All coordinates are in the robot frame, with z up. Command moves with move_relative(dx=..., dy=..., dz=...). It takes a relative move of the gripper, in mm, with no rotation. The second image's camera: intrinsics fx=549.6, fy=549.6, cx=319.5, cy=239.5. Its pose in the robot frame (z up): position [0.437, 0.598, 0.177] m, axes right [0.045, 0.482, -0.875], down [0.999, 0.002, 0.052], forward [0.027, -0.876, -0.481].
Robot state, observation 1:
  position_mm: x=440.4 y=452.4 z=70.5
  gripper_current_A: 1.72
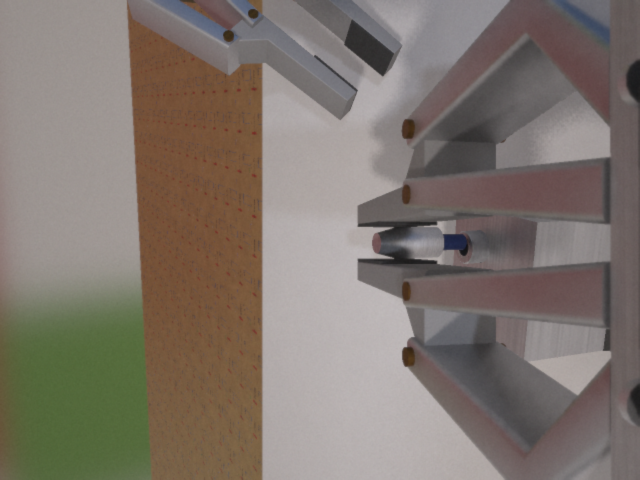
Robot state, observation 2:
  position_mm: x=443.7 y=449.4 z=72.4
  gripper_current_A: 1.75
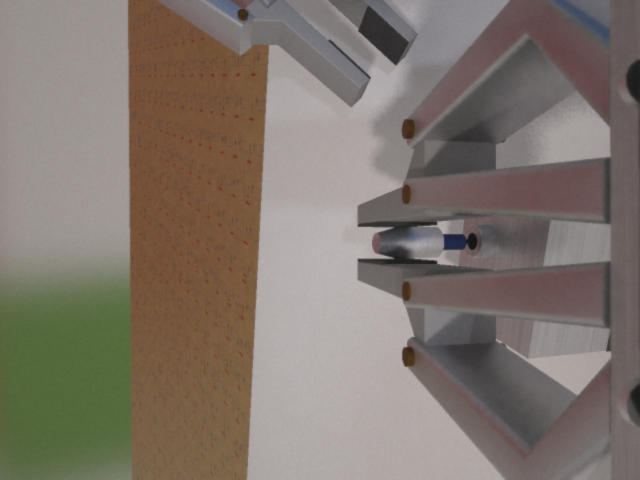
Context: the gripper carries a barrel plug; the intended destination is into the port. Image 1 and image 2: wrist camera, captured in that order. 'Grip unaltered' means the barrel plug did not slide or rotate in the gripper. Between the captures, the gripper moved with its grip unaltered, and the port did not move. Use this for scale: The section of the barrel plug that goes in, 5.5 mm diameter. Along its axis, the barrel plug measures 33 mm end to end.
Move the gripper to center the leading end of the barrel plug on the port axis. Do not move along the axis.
move_relative(dx=-0.1, dy=0.1, dz=0.0)
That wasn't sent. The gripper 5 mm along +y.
move_relative(dx=0.0, dy=5.0, dz=0.0)
